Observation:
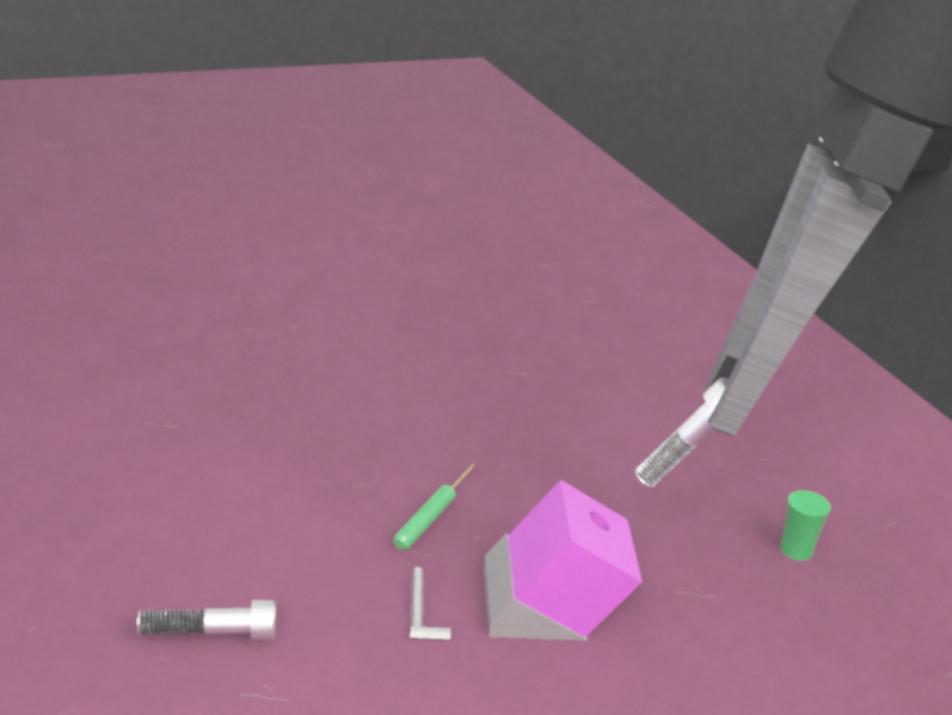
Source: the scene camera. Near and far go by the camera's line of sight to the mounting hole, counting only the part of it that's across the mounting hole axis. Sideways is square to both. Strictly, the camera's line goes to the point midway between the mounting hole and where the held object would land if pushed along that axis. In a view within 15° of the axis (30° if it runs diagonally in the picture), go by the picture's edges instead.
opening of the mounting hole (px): (599, 520)
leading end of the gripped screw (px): (644, 477)
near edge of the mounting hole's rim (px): (595, 524)
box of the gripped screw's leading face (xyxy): [635, 468, 653, 487]
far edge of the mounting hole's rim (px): (603, 517)
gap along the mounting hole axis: 32.4 mm
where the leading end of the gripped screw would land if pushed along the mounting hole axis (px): (600, 522)
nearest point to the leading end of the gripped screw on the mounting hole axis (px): (643, 476)
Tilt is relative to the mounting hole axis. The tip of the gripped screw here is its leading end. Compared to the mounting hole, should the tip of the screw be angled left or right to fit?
Right.
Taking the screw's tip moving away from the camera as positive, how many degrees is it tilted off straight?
3°
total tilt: 3 degrees
